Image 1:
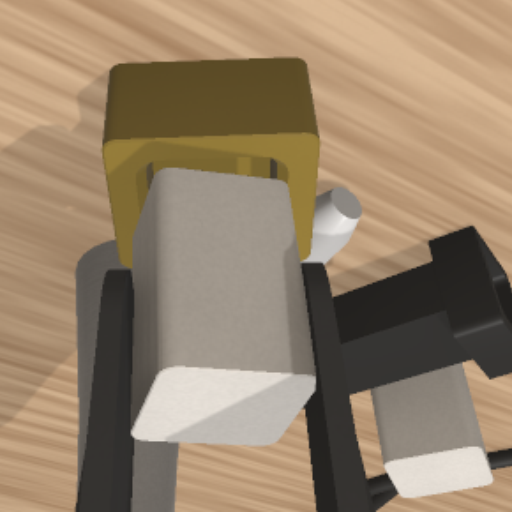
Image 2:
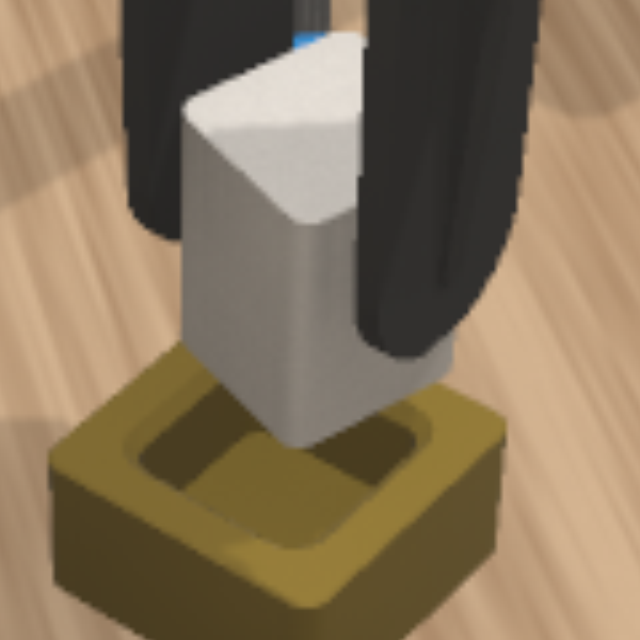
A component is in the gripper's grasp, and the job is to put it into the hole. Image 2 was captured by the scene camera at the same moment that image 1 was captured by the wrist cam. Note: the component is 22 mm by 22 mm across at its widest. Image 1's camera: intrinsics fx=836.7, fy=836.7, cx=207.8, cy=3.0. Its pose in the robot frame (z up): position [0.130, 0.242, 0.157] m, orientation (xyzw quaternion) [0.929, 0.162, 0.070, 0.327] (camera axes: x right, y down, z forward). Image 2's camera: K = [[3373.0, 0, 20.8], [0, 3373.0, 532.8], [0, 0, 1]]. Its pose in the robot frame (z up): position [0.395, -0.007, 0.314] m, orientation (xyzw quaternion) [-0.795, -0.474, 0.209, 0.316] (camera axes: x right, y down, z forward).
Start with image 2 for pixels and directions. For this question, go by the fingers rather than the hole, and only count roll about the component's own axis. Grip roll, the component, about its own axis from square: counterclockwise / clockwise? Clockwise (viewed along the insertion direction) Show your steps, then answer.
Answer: Across its leading end, its midline runs from (230, 393) to (398, 309)
Square in the fingers, that would run from (251, 408) to (377, 294)
So it's rolled about 16° clockwise
Final answer: Clockwise

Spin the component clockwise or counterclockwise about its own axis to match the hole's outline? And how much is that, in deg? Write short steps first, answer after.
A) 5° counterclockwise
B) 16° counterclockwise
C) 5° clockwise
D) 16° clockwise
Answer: Across its leading end, its midline runs from (230, 393) to (398, 309)
Matched to the hole, that would run from (251, 408) to (377, 294)
So it's rolled about 16° clockwise
Final answer: B

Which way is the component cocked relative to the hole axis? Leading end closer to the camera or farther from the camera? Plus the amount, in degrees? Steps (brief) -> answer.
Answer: If it were straight, the component would be seen about 48° from end-on
It's seen about 45° from end-on
Its tail end leans 48 - 45 = 3° closer to the camera, so its leading end points farther from the camera
Final answer: 3° farther

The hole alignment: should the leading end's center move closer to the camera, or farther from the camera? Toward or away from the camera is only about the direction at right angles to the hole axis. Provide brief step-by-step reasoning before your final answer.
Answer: Image 2: leading end at (315, 350), hole at (278, 438)
Image 1: leading end at (208, 213), hole at (213, 207)
Let g be the gap along the axis, d the offset away from image 2's camera, and s the offset to the right in image 2
s ≈ 3.6 mm
In image 2 it looks 9.4 mm out along the axis: 0.72 g + 0.69 d = 9.4
In image 1 it looks 1.1 mm out along the axis: 0.8 g - 0.49 d - 0.36 s = 1.1
Solving: g = 6.9 mm, d = 6.4 mm
Final answer: Closer

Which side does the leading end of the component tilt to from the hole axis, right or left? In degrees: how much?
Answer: 1° left
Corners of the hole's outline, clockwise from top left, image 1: (144, 167), (278, 162), (275, 243), (153, 247)
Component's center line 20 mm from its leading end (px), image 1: (216, 328)
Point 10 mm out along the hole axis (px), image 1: (214, 255)
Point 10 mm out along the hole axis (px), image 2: (280, 369)
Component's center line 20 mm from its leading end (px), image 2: (322, 211)
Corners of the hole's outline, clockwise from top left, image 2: (127, 449), (259, 337), (428, 426), (298, 545)
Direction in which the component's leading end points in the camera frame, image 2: [0.03, 0.67, 0.74]
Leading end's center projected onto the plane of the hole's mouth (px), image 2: (313, 398)
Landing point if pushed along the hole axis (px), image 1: (207, 180)

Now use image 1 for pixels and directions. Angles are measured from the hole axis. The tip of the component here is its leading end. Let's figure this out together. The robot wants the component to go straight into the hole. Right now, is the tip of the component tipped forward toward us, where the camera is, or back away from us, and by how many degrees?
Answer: Forward toward us, 2 degrees.
